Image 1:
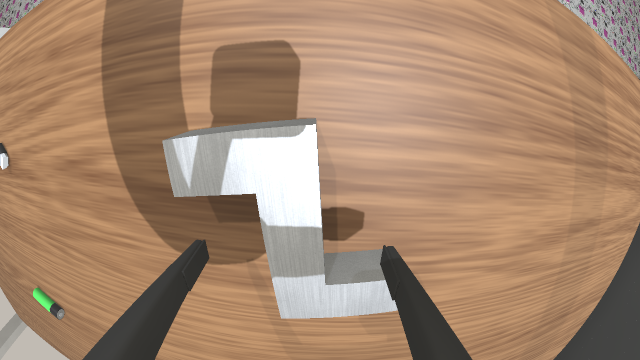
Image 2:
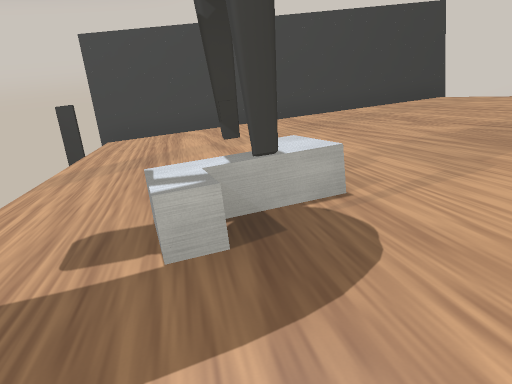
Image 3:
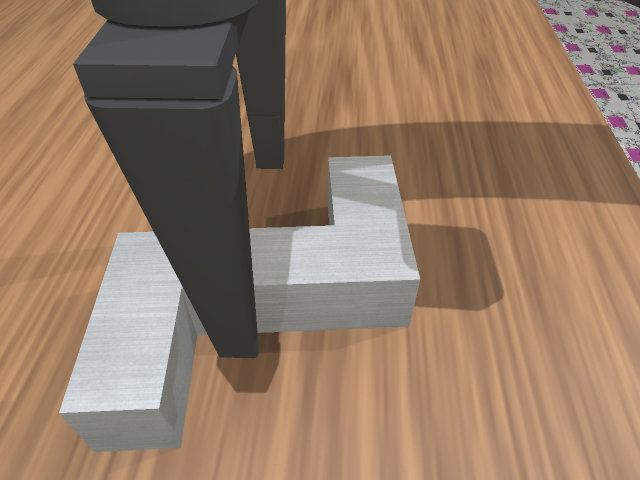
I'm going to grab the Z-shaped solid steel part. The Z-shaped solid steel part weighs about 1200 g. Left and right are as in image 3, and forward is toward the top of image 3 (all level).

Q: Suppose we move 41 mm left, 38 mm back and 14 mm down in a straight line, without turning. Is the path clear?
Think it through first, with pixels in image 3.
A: Path of the gripper's tip: [257, 242] to [121, 359]
Height above the table: 35 mm to 22 mm
After 44 mm, a finger hits the Z-shaped solid steel part at [195, 230].
Answer: No.
